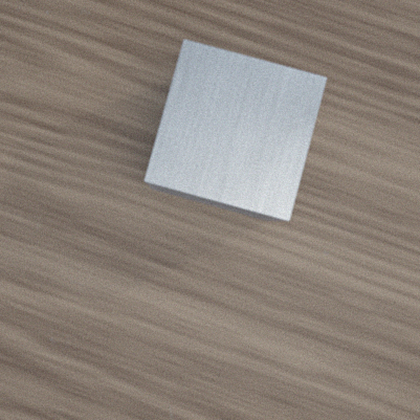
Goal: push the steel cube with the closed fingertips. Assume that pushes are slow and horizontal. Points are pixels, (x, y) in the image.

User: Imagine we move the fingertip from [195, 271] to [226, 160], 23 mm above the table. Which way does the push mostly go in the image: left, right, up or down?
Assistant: up

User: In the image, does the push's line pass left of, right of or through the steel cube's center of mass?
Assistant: Through it

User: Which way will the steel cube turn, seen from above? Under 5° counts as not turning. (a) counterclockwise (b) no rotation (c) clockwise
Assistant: b
